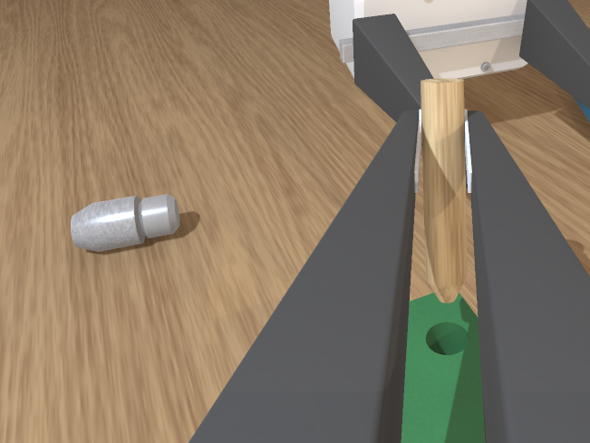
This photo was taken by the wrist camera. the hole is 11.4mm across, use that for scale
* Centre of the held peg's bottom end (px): (447, 299)
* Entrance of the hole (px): (447, 338)
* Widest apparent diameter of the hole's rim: 43 px
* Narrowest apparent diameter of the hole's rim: 33 px
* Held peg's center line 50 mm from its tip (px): (442, 105)
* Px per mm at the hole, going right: 3.8
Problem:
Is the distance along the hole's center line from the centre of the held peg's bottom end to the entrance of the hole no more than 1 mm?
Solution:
No
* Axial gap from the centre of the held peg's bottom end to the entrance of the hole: 13.5 mm
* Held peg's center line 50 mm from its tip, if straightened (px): (446, 123)
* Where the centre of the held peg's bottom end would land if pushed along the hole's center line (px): (447, 338)
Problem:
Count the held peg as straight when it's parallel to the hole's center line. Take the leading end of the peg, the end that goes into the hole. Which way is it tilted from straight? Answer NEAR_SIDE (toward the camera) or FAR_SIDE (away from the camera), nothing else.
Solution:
NEAR_SIDE
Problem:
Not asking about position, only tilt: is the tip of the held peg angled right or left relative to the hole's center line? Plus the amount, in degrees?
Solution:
Right, 1 degree
